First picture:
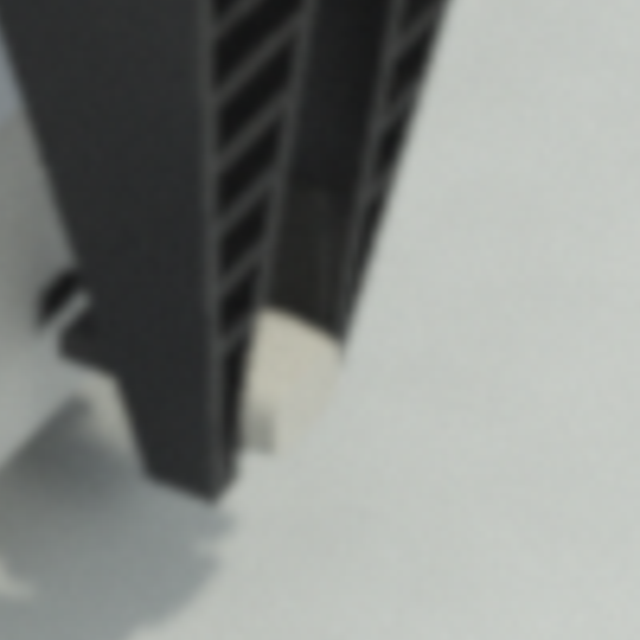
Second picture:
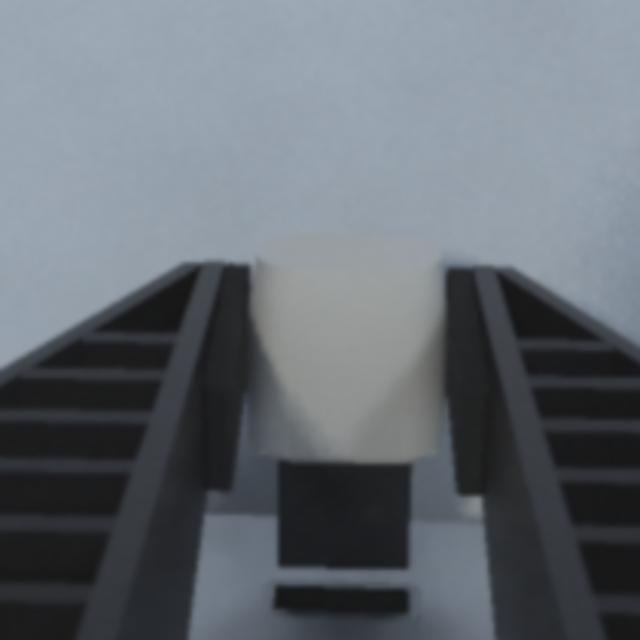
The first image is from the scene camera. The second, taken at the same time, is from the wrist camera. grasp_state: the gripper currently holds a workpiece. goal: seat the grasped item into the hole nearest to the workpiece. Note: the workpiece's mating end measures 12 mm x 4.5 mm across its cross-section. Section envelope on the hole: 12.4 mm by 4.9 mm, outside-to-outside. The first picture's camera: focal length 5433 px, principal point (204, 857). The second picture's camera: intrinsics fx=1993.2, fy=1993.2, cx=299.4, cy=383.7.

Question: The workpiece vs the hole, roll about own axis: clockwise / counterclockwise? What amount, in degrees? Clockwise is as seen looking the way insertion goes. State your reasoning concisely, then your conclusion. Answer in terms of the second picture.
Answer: Across its tip, its midline runs from (277, 557) to (408, 560)
Matched to the hole, that would run from (277, 556) to (408, 561)
So it's rolled about 2° counterclockwise
Answer: 2° counterclockwise
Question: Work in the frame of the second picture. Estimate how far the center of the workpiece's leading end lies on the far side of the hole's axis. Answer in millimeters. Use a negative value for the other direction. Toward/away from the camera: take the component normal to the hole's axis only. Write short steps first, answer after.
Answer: The second picture: tip at (343, 559), hole at (341, 599)
The first picture: tip at (84, 317), hole at (67, 287)
Let g be the gap along the axis, d the offset away from the second picture's camera, and s the offset to the right in the second picture
s ≈ 0.1 mm
In the second picture it looks 3.7 mm out along the axis: 0.88 g + 0.48 d = 3.7
In the first picture it looks 2.6 mm across the axis (down is positive): 0.76 d + 0.65 s = 2.6
Solving: g = 2.4 mm, d = 3.3 mm
Answer: +3.3
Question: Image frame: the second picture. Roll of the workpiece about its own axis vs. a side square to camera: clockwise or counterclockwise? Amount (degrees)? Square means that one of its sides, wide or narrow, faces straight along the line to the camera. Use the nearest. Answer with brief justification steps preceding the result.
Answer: Across its tip, its midline runs from (277, 557) to (408, 560)
Square to the camera, that would run from (277, 557) to (408, 560)
So it's rolled about 0°
Answer: 0°
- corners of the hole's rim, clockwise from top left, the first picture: (40, 296), (95, 245), (93, 279), (39, 330)
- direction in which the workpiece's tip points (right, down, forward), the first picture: [-0.87, -0.35, 0.35]
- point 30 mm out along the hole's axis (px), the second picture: (347, 287)
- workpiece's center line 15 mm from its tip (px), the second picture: (345, 408)
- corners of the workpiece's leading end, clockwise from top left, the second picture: (278, 546), (408, 549), (409, 572), (276, 569)
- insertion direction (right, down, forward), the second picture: [-0.01, 0.92, 0.38]
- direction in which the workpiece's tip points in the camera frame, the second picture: [-0.01, 0.92, 0.38]
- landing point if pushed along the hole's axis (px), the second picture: (342, 582)
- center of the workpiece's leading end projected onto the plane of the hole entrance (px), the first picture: (66, 311)
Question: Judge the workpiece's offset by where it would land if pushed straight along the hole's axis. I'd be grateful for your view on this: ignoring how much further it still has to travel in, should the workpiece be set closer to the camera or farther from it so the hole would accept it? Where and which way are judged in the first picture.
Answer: closer
